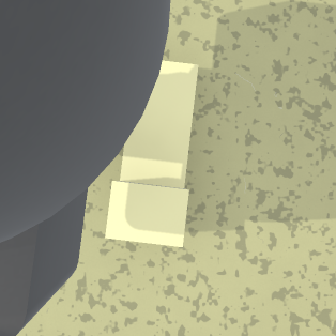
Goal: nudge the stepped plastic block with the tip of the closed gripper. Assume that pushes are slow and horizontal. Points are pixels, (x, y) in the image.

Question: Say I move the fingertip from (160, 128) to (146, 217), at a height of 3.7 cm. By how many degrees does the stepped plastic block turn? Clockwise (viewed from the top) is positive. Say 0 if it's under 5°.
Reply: 0
